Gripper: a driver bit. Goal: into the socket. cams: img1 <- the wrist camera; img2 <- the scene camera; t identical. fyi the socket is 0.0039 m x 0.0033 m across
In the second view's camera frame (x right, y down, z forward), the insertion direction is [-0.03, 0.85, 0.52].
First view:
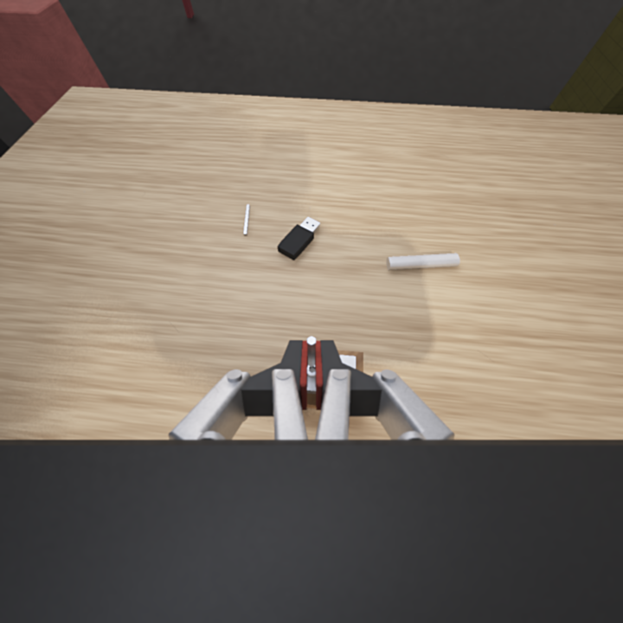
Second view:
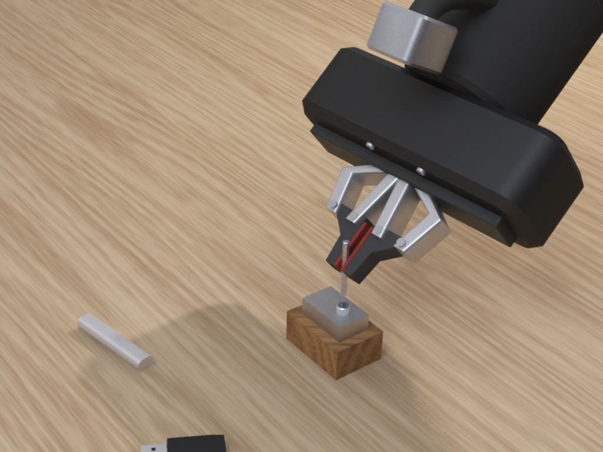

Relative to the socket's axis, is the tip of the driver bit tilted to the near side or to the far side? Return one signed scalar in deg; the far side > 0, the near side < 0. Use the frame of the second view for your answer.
0
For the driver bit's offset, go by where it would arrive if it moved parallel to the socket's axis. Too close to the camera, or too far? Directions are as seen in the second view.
Too close.
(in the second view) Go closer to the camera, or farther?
Farther.
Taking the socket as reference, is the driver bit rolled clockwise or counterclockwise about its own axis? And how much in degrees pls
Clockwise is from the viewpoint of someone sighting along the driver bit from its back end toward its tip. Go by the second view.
Hard to tell from this view: probably between 14 degrees clockwise and 19 degrees counterclockwise. I'd look again from closer, or from another side.
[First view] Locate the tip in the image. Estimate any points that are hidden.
(311, 363)
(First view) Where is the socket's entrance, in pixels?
(312, 369)
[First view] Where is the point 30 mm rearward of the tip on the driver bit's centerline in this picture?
(311, 342)
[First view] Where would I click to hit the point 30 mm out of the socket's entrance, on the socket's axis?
(312, 350)
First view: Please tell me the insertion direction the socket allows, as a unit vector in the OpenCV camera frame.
[0.00, 0.44, 0.90]
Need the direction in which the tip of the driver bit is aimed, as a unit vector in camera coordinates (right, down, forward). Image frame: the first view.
[0.00, 0.44, 0.90]
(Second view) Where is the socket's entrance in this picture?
(343, 305)
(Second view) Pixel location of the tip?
(343, 295)
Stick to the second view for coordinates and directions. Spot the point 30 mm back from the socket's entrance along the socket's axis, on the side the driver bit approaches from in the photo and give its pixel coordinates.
(346, 256)
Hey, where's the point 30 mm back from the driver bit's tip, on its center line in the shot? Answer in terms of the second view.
(346, 245)
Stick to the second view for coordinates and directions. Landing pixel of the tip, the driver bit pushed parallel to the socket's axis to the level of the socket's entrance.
(342, 306)
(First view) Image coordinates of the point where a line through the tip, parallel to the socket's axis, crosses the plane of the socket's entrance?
(311, 367)
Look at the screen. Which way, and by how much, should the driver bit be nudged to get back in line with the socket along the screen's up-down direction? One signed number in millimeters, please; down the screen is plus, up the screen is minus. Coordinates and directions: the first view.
+1 mm
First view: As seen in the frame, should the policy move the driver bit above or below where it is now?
Below
